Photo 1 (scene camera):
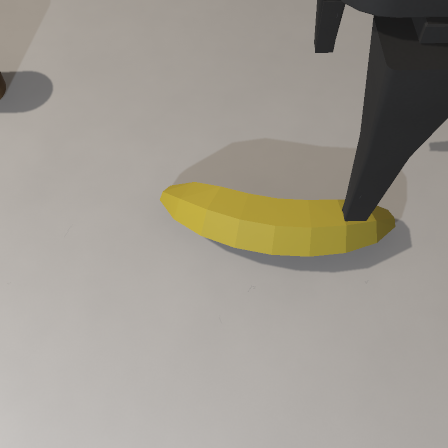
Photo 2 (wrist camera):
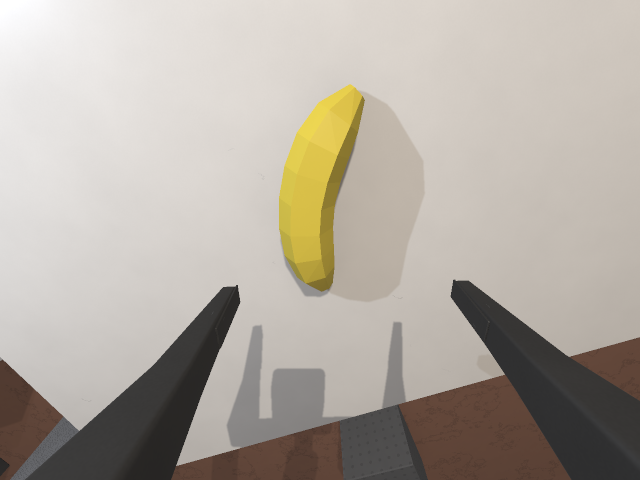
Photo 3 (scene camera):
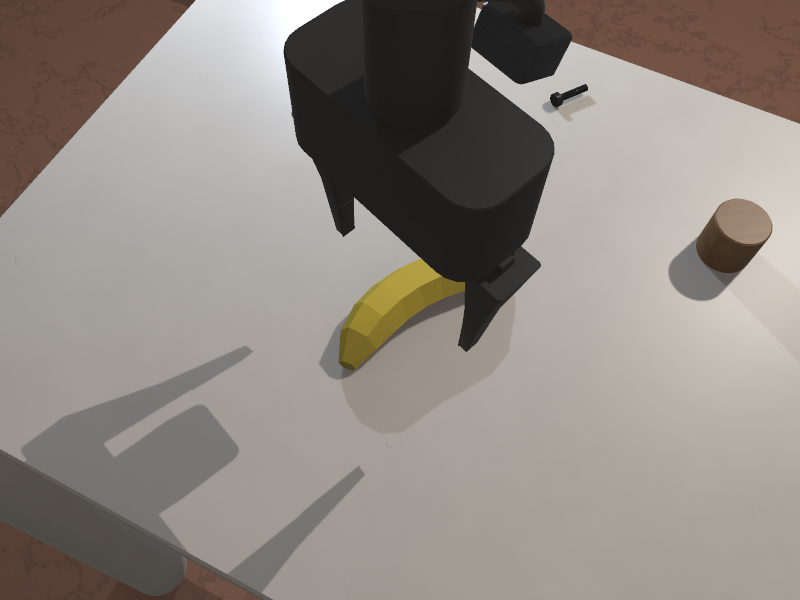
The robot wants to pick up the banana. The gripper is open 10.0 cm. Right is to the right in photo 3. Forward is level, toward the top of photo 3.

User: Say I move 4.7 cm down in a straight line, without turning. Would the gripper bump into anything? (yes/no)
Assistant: no
